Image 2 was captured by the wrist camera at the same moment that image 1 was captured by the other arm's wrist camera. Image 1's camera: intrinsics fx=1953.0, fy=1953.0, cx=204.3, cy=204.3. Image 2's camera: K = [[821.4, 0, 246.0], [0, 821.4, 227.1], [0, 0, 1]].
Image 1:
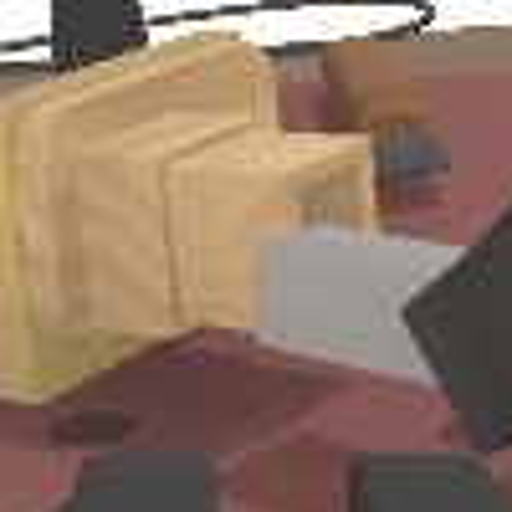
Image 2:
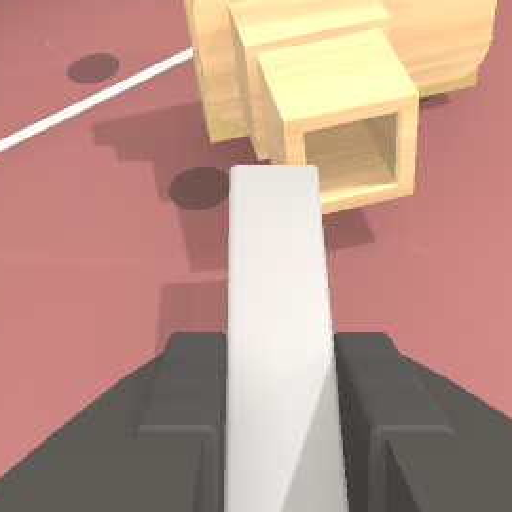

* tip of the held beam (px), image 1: (294, 284)
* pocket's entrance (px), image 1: (336, 234)
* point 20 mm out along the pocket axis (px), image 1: (459, 245)
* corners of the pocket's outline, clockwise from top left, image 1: (302, 194), (360, 165), (369, 272), (312, 305)
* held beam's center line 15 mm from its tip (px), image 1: (374, 300)
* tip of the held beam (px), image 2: (273, 197)
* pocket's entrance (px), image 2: (352, 160)
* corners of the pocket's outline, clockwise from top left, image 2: (305, 134), (398, 113), (396, 184), (309, 204)
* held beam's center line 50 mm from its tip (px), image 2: (281, 454)
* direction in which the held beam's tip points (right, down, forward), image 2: [0.00, -0.72, 0.70]
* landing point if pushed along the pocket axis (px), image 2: (270, 190)
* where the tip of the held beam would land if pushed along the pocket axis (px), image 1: (283, 283)

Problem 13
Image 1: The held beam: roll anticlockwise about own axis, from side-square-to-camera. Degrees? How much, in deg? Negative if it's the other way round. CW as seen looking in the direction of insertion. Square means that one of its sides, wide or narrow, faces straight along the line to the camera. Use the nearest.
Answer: 18

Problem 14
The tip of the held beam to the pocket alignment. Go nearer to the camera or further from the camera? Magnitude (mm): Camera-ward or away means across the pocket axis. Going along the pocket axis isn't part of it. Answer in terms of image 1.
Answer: further, 13 mm

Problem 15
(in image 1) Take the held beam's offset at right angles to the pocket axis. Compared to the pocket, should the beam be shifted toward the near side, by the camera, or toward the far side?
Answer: Toward the far side, 13 mm.

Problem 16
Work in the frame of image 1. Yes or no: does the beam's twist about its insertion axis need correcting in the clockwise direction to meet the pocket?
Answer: No

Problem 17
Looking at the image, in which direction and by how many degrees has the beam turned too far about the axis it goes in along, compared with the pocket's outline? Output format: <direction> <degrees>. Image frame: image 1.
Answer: clockwise 6

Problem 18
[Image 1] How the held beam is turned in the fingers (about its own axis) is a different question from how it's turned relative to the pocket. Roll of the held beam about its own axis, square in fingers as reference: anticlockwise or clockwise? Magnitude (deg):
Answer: 0 deg

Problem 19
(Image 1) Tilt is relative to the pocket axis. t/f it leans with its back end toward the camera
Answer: true

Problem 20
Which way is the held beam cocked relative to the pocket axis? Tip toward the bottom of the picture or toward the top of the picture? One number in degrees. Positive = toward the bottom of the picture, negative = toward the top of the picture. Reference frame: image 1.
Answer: -4

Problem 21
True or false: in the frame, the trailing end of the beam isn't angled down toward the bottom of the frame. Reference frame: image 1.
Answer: False
